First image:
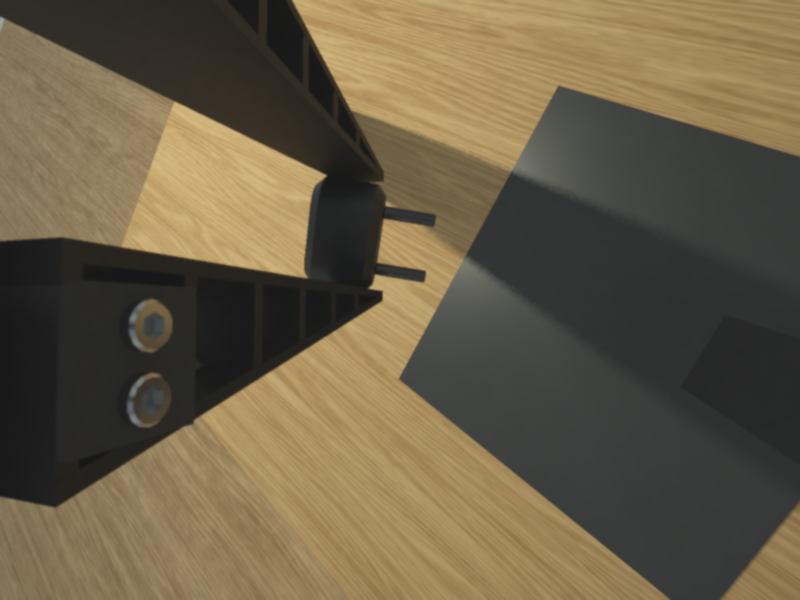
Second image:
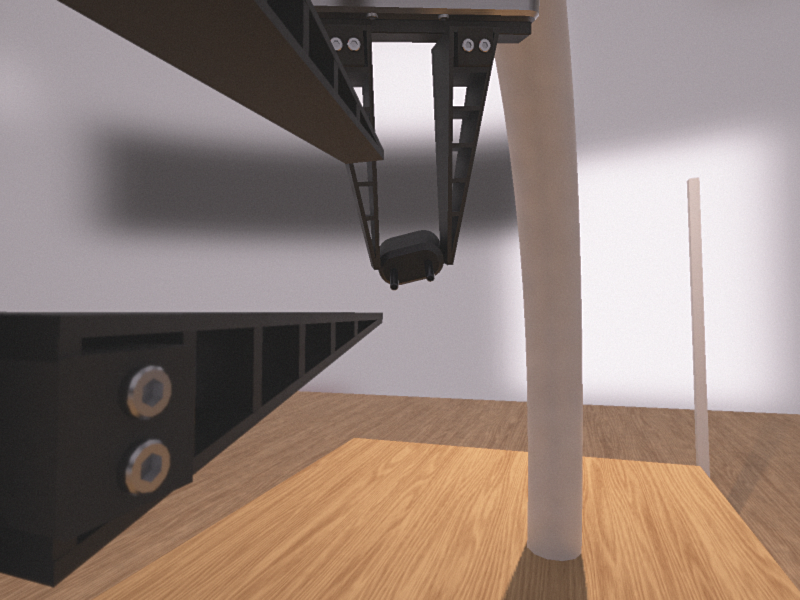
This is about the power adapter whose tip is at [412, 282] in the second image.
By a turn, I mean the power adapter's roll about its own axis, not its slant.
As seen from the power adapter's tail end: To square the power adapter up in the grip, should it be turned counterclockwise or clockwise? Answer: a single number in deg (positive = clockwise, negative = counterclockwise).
-16
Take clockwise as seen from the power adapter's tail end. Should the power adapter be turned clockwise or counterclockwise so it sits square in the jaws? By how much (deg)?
counterclockwise, 16°
